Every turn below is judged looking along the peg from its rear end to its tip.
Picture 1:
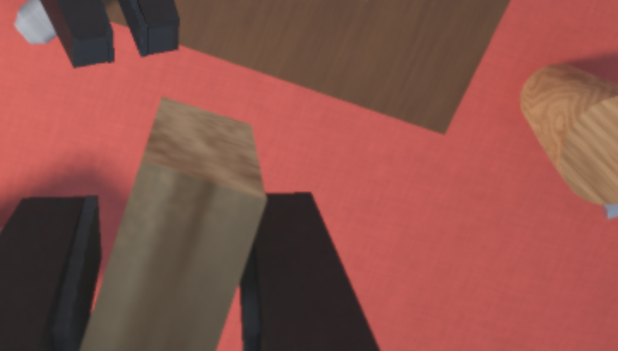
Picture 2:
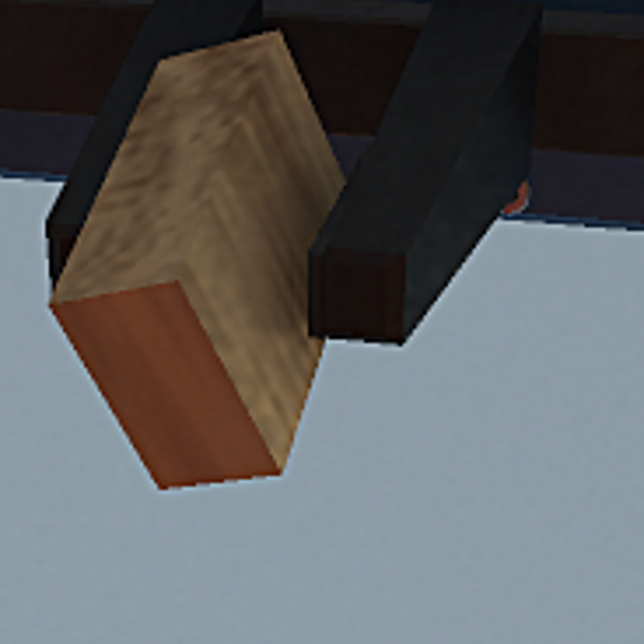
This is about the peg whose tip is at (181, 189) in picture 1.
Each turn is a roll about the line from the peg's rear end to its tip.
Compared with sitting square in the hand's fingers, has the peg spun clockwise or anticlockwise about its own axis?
clockwise

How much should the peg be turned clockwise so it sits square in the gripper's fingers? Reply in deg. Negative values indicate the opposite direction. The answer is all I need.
-19
